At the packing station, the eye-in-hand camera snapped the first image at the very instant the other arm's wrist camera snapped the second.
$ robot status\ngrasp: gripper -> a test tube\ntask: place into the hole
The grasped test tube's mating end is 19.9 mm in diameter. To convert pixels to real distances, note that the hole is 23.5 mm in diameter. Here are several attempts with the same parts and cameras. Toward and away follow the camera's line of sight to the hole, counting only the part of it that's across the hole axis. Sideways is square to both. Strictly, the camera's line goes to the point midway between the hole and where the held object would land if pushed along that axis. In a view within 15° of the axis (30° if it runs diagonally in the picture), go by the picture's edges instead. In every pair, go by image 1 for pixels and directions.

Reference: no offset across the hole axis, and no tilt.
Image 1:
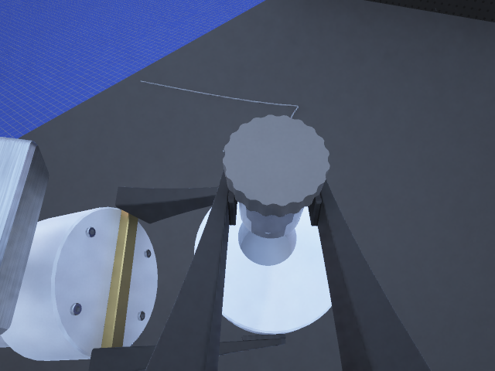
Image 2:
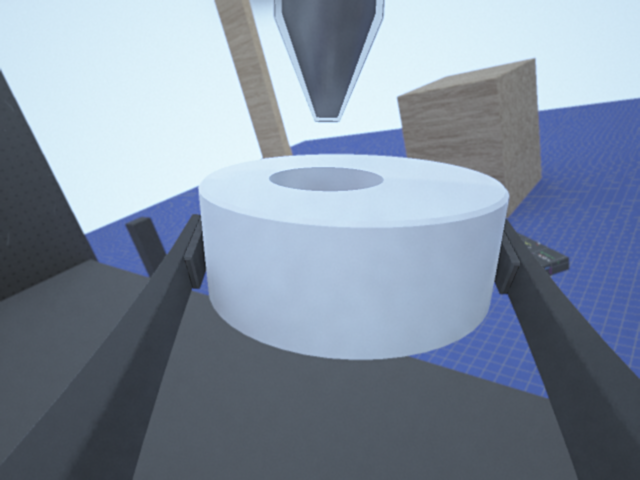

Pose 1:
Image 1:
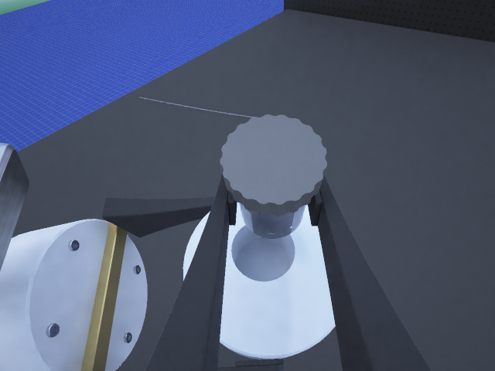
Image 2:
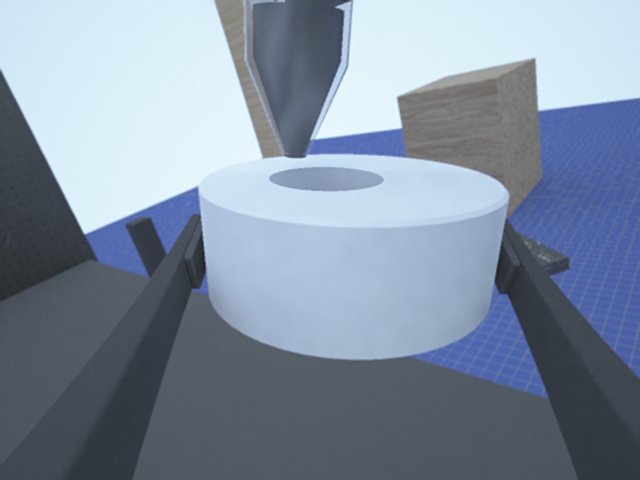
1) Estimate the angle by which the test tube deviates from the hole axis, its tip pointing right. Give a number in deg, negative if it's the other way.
2
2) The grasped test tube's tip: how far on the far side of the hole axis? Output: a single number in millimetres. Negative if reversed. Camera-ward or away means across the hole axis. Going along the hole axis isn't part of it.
7
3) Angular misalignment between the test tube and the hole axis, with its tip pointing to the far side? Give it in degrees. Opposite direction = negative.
3
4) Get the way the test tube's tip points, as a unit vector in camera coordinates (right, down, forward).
[0.06, 0.46, 0.88]

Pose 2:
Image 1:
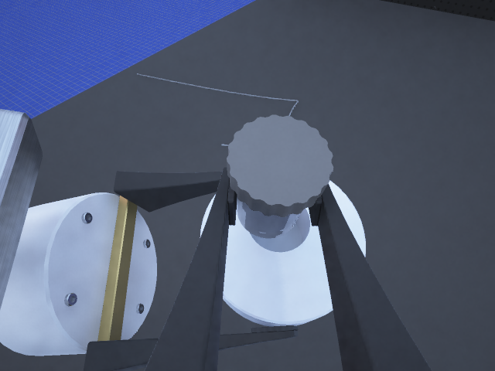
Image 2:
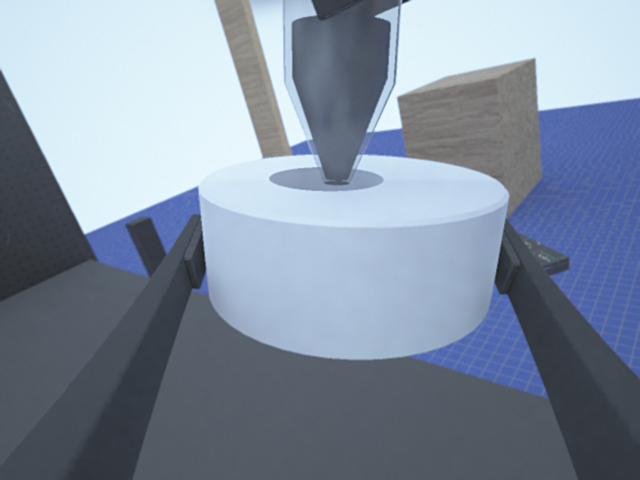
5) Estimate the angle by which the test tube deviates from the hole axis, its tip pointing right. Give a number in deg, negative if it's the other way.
-2
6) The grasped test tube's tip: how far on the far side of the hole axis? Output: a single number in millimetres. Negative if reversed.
-3
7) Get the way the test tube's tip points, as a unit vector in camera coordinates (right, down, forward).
[-0.04, 0.45, 0.89]

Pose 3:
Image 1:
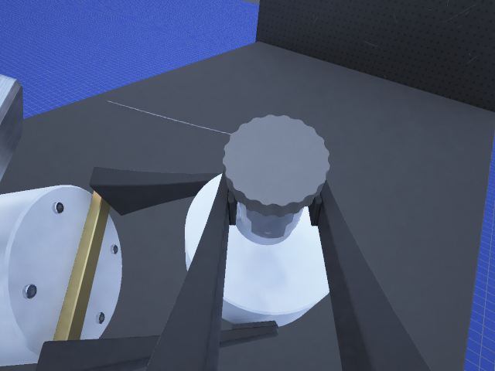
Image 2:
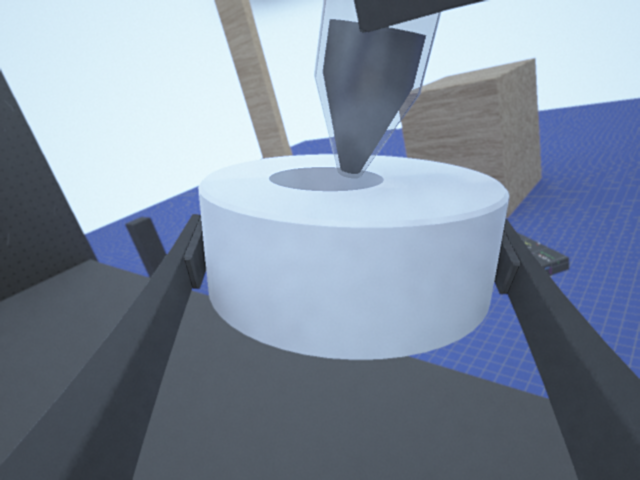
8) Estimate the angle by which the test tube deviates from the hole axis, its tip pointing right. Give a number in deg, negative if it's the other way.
6
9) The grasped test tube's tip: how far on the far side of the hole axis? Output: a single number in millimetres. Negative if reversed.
-4
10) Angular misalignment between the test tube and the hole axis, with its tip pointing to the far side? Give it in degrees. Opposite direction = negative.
11
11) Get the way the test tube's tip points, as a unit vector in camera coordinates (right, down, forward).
[0.02, 0.45, 0.89]

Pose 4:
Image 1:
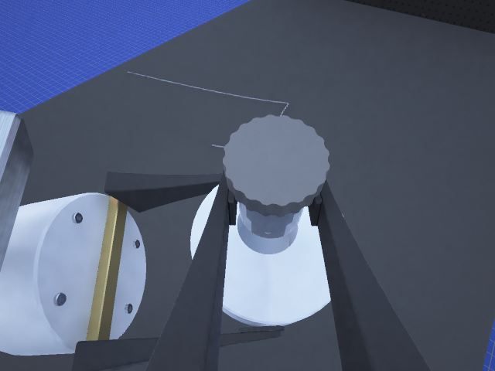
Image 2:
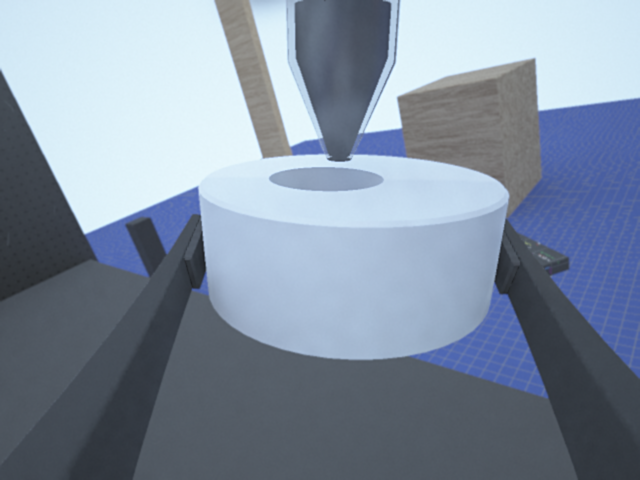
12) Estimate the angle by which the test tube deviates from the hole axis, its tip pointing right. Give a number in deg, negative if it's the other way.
3
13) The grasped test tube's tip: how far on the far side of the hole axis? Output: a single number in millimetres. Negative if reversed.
-2
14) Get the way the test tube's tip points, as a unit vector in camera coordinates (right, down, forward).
[0.02, 0.45, 0.89]
